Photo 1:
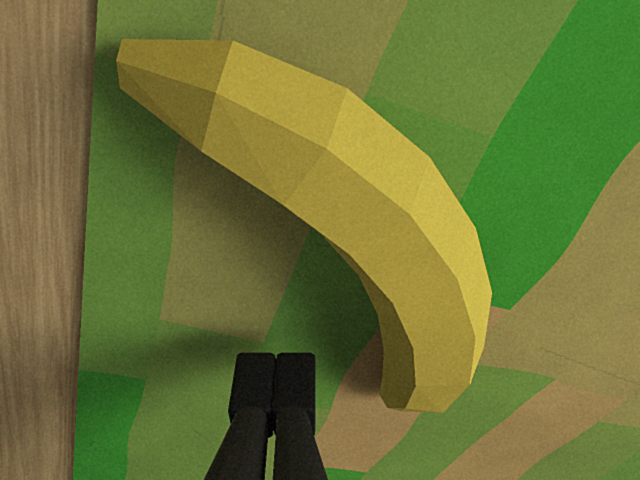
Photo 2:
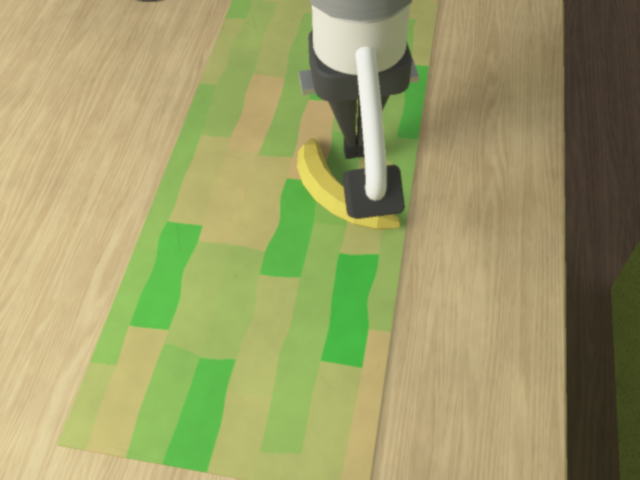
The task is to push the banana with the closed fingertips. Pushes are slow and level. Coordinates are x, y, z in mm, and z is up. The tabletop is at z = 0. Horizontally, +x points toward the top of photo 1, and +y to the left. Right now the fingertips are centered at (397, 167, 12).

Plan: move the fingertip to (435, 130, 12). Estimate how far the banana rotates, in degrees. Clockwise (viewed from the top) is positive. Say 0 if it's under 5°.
-30

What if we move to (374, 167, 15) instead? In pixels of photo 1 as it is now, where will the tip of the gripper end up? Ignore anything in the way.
(280, 425)
